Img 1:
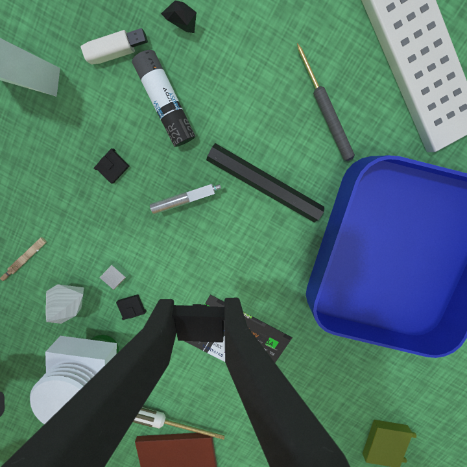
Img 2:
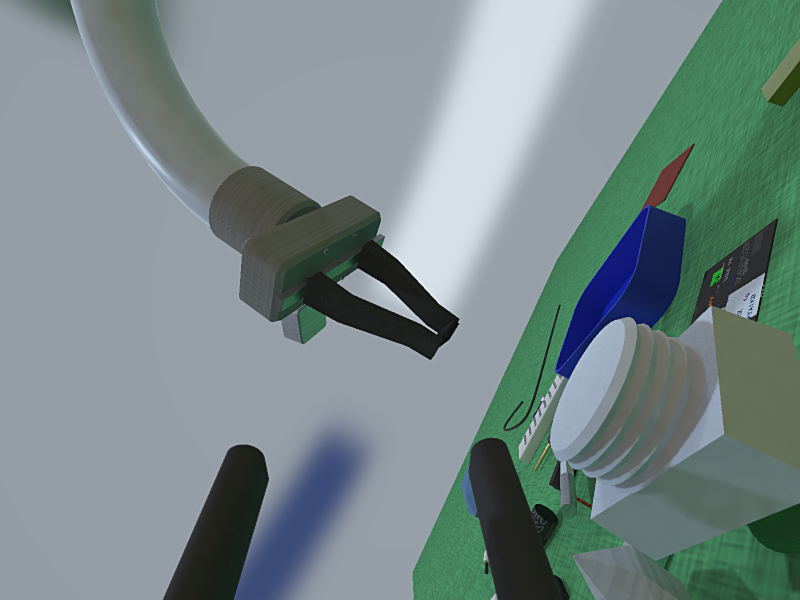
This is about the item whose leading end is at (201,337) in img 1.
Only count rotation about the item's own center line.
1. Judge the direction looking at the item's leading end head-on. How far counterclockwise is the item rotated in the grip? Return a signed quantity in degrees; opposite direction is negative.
4
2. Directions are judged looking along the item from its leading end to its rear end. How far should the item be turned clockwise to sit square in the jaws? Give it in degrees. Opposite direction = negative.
4
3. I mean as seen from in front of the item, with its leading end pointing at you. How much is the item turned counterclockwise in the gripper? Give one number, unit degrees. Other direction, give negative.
4
